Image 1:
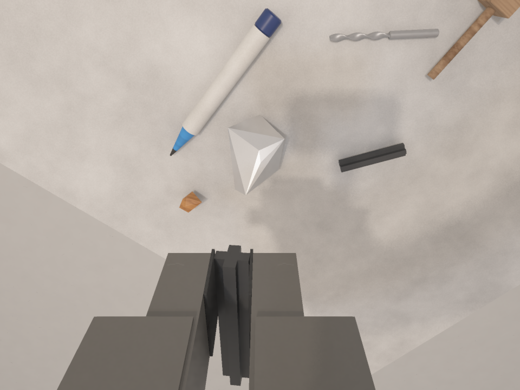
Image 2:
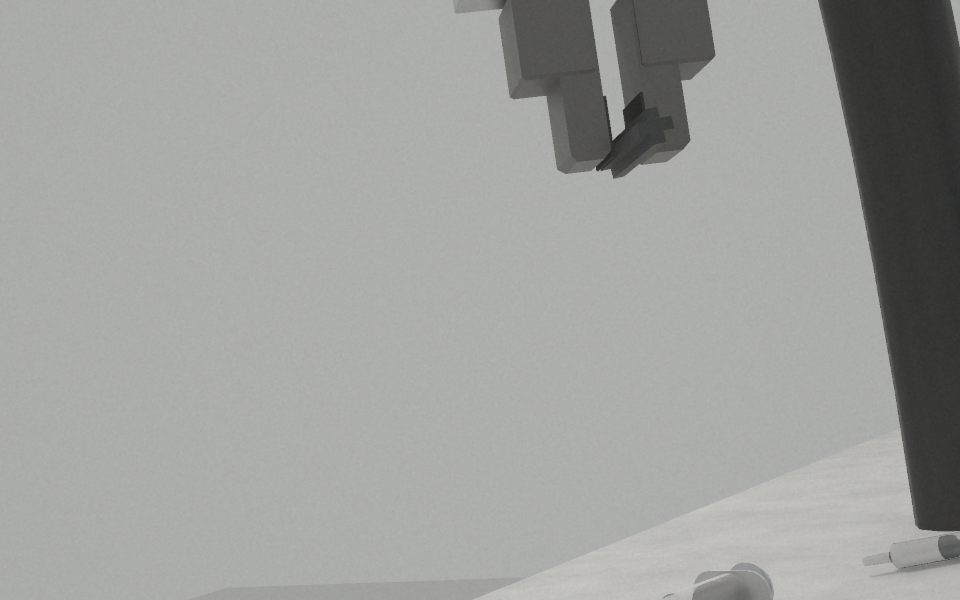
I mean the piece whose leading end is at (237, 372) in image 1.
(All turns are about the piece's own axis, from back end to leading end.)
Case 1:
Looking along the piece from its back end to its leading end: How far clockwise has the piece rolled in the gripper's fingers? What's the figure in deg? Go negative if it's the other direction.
6.2
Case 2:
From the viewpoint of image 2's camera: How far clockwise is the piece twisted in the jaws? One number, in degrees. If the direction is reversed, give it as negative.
-6.2
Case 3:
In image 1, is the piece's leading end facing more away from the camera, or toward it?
Away
